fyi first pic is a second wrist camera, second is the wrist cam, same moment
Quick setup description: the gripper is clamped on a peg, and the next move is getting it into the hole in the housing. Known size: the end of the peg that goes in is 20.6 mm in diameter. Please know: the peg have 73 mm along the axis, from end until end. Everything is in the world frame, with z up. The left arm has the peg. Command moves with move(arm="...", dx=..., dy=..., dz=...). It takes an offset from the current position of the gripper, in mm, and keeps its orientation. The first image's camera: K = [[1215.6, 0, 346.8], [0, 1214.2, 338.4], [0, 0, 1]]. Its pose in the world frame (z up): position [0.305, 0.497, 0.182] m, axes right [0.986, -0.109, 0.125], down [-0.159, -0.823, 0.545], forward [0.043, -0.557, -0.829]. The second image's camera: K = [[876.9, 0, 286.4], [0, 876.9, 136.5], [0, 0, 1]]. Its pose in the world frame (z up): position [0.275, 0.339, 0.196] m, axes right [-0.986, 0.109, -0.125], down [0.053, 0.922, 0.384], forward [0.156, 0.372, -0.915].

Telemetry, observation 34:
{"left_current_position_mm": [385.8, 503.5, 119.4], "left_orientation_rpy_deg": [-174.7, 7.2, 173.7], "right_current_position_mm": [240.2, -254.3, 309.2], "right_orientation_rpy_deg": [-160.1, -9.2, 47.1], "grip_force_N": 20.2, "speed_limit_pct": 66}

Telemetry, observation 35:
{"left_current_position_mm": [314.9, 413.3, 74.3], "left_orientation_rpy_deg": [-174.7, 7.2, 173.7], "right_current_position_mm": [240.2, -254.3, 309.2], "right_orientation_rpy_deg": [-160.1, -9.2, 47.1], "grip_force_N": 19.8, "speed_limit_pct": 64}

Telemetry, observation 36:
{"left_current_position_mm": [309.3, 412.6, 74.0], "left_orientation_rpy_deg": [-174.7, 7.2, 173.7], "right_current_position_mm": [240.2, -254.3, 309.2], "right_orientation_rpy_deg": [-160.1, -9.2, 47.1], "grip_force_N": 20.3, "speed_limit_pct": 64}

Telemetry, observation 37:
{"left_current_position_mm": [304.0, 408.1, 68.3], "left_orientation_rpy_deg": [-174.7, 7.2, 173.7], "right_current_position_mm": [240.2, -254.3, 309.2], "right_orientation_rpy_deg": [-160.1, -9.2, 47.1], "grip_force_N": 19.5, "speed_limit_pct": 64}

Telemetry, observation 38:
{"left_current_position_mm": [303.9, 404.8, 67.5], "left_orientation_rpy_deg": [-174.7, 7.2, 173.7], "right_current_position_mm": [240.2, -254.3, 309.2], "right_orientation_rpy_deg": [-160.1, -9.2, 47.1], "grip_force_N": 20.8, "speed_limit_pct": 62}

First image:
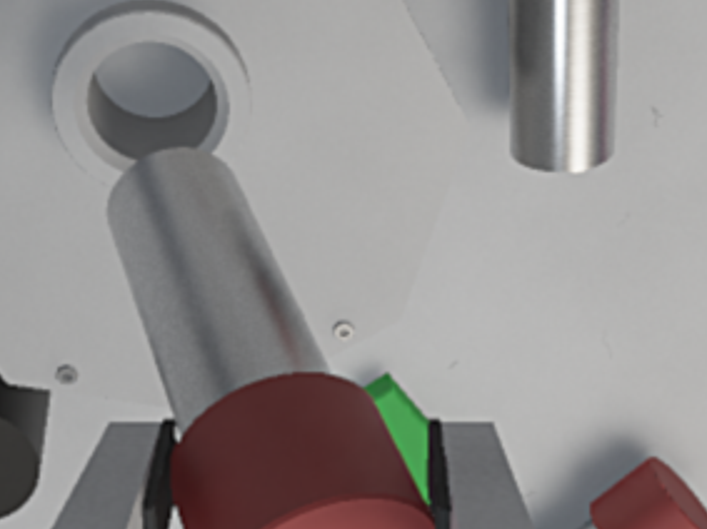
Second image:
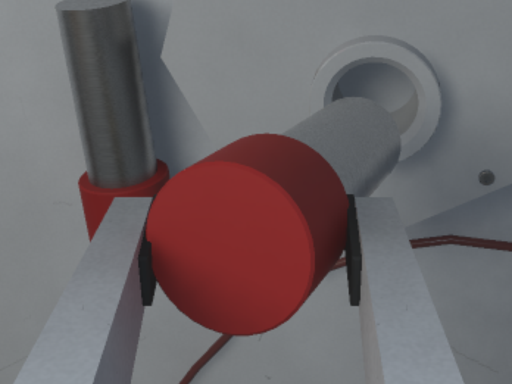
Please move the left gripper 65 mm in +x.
move(arm="left", dx=65.0, dy=0.0, dz=0.0)
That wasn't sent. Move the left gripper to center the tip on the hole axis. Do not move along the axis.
move(arm="left", dx=-2.9, dy=3.3, dz=0.0)
